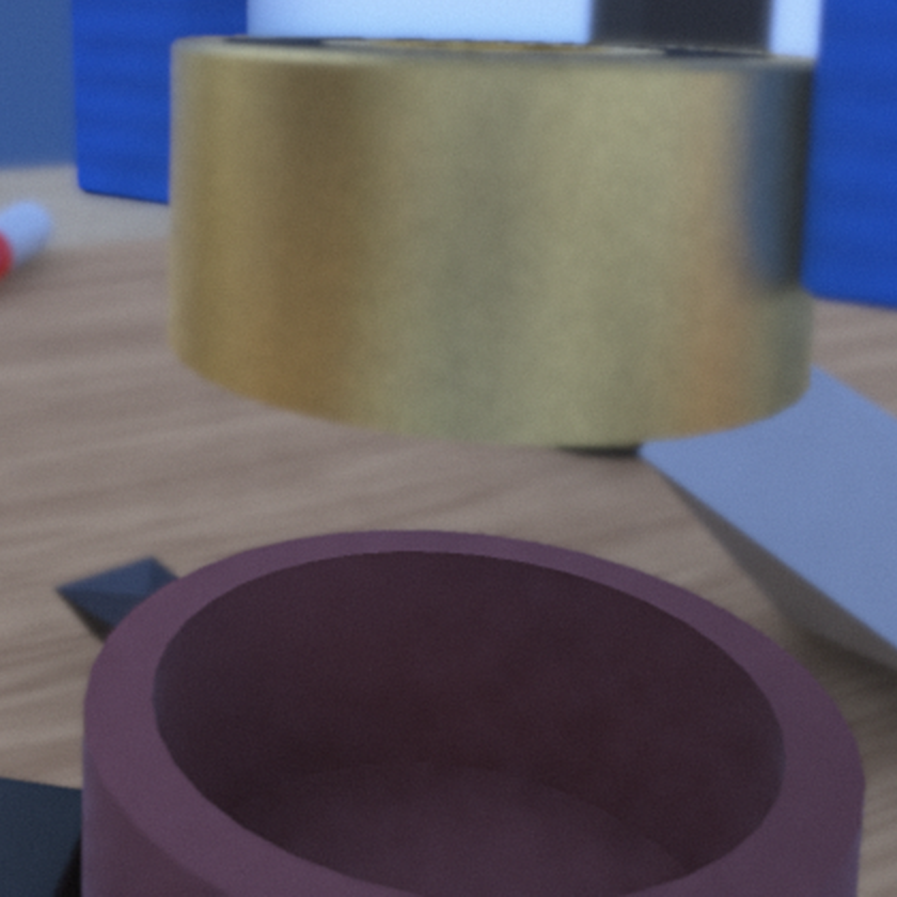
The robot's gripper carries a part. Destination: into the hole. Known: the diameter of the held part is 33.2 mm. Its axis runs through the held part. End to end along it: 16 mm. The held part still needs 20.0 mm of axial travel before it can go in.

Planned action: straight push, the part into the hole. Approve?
Yes. It's lined up and straight, so guide it straight in.
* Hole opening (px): (458, 685)
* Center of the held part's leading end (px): (477, 336)
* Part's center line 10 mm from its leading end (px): (485, 151)
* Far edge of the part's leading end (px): (479, 271)
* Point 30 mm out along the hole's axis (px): (480, 150)
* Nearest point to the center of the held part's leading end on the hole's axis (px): (472, 335)
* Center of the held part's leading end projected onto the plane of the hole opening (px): (463, 687)
